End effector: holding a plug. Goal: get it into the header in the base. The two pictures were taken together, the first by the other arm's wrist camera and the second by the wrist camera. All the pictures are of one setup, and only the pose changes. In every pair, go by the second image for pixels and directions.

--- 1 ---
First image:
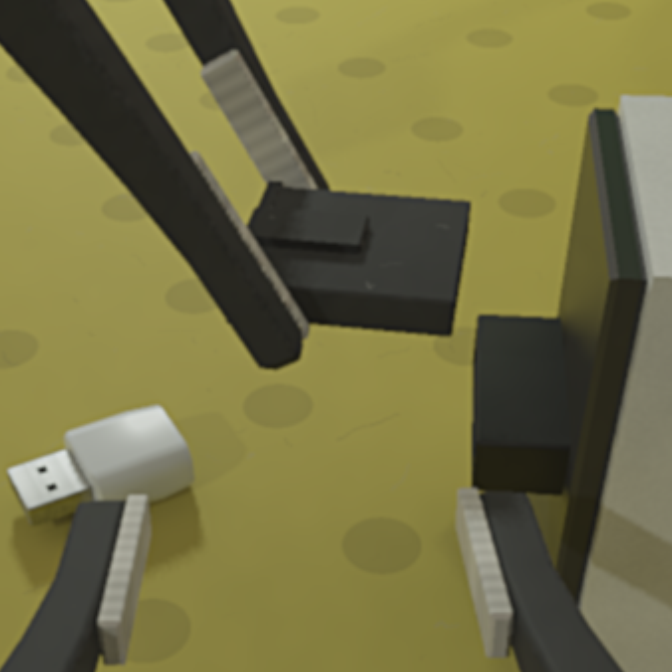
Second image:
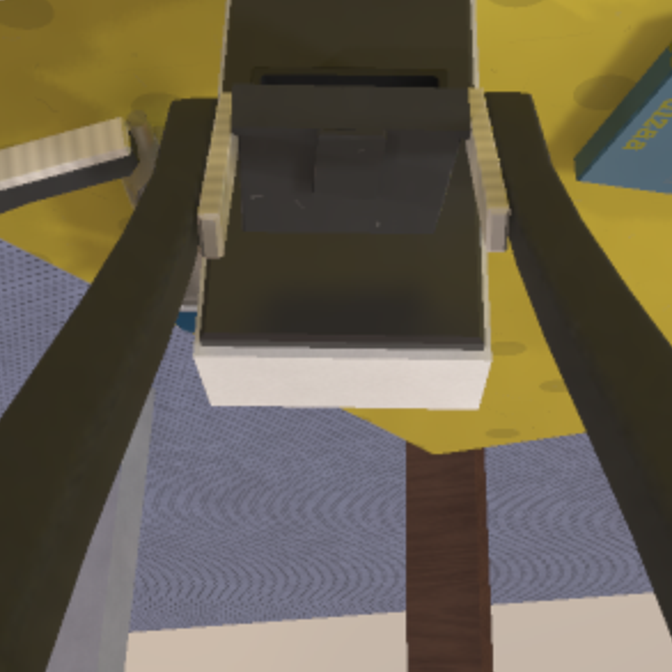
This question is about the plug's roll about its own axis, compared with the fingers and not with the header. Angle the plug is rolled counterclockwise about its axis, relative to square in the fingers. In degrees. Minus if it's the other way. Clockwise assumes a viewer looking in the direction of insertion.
0
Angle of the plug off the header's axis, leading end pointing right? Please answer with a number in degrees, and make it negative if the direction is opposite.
-4
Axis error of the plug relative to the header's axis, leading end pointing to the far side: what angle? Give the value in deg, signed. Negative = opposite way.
0
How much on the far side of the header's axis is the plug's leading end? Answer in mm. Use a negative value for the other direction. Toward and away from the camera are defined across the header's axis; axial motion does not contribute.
-23.0
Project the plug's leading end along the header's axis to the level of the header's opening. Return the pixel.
(339, 226)

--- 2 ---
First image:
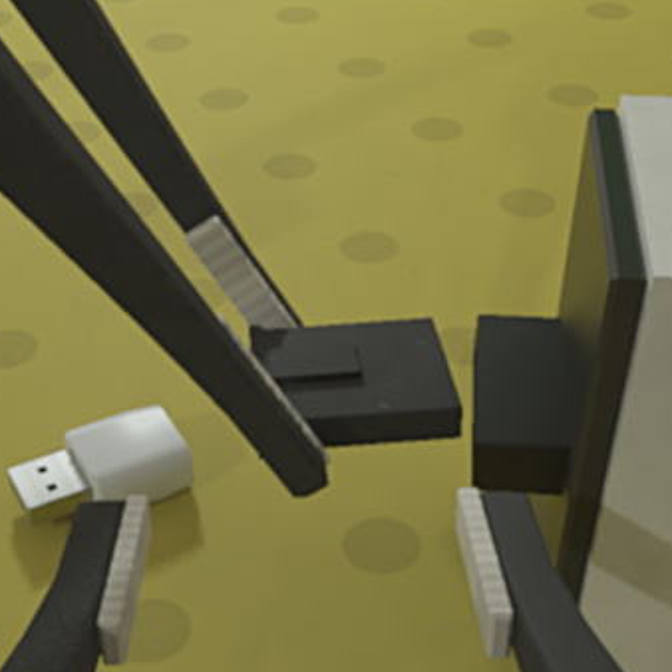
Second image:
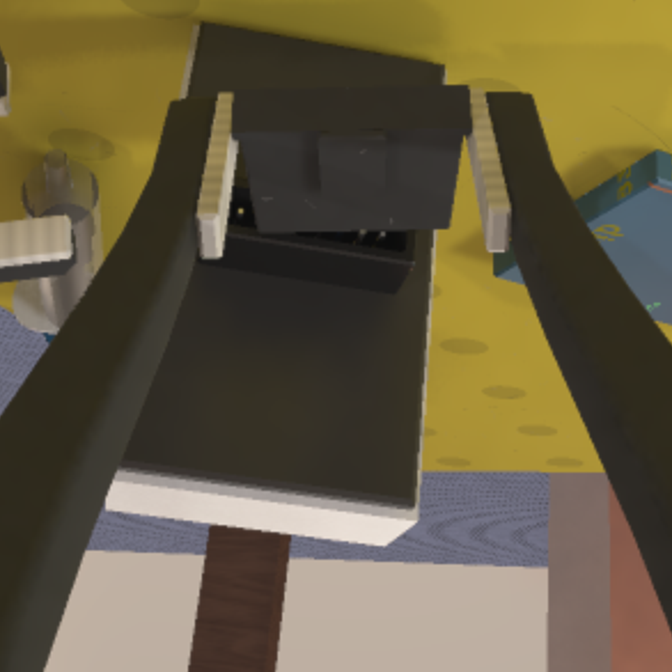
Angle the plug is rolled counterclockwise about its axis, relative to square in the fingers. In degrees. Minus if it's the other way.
0
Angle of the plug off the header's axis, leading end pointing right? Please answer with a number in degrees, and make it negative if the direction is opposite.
11
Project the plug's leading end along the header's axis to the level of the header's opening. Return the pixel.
(348, 225)

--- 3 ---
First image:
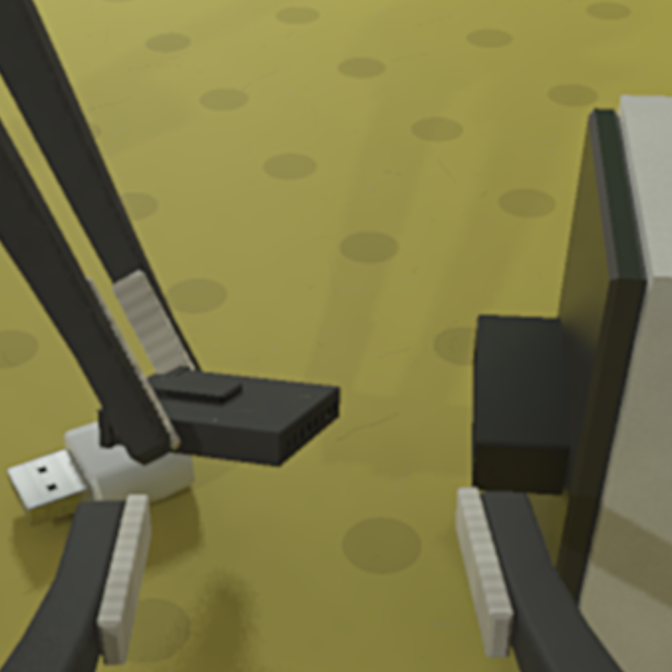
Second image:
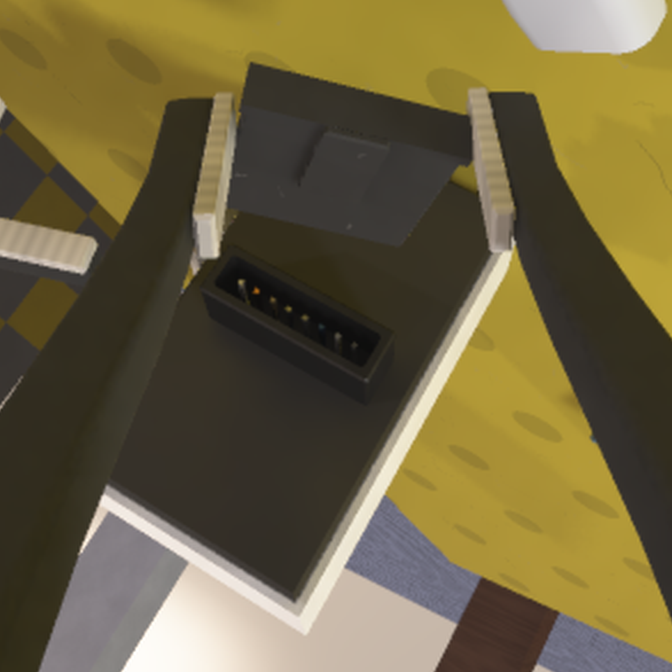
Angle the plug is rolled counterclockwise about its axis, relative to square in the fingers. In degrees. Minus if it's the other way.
-9
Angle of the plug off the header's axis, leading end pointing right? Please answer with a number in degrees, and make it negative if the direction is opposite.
-14
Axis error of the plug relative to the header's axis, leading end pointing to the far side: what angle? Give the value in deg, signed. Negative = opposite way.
3
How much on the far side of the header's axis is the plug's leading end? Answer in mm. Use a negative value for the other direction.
5.3
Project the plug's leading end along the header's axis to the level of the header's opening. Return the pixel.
(317, 275)

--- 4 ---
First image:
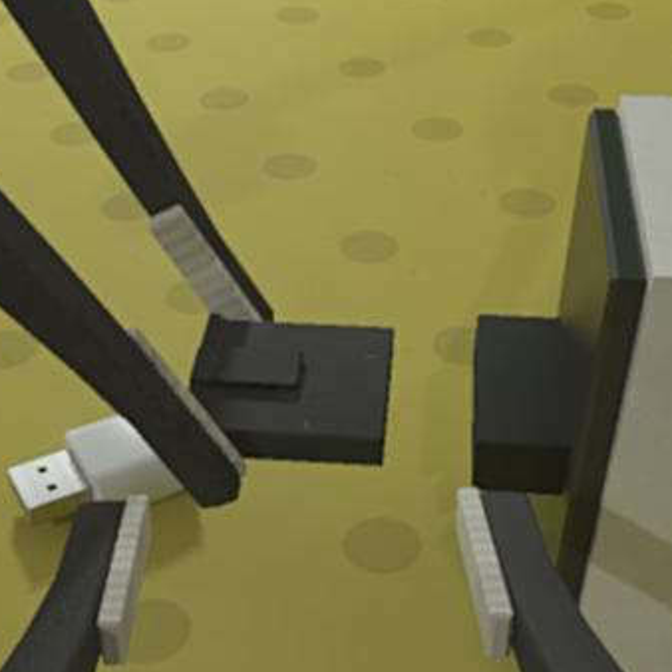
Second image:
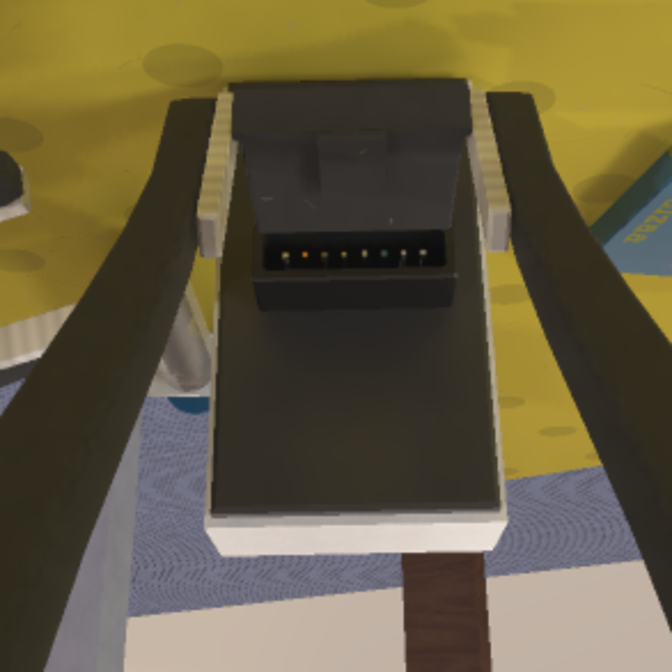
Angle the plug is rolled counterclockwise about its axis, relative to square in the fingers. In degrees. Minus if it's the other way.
0
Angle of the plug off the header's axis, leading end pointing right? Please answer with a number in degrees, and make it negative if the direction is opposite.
0
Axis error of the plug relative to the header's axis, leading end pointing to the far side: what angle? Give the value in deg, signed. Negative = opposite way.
0
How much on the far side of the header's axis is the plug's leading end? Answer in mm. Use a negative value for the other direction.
0.0
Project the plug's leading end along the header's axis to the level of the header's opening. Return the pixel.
(354, 249)
